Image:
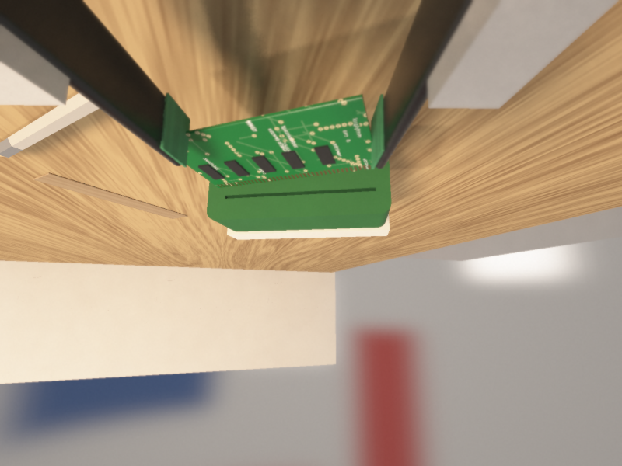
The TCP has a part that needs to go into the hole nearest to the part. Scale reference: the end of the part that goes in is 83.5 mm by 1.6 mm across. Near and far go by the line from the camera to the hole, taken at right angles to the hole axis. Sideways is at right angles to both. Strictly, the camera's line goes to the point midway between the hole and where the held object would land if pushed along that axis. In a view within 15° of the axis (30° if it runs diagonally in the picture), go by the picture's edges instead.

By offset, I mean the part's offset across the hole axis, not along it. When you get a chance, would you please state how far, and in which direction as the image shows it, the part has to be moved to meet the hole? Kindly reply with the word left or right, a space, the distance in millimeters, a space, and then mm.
left 1.3 mm
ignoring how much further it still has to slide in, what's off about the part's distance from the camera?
it's too far
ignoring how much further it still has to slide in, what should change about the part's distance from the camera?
make it closer
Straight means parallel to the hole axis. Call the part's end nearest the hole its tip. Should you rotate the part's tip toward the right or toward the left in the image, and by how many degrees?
Toward the left, 5°
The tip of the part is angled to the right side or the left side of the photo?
It is angled to the right side.
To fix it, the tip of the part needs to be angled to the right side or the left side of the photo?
It needs to be angled to the left side.
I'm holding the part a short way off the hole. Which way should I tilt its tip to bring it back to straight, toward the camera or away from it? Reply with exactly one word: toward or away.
away
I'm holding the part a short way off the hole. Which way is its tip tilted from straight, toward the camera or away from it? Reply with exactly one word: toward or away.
toward
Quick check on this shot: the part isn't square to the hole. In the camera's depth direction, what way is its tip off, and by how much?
Toward the camera, 9°
